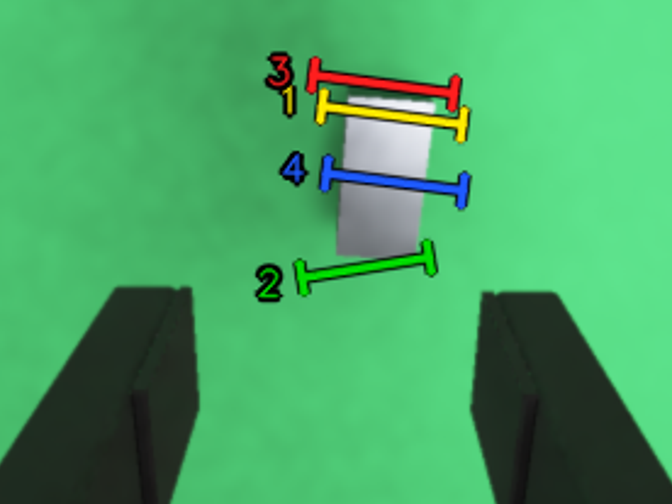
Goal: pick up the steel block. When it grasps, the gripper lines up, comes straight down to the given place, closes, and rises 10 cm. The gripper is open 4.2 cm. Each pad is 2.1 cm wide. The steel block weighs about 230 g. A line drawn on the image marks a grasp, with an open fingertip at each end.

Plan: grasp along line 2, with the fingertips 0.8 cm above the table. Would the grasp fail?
Yes.
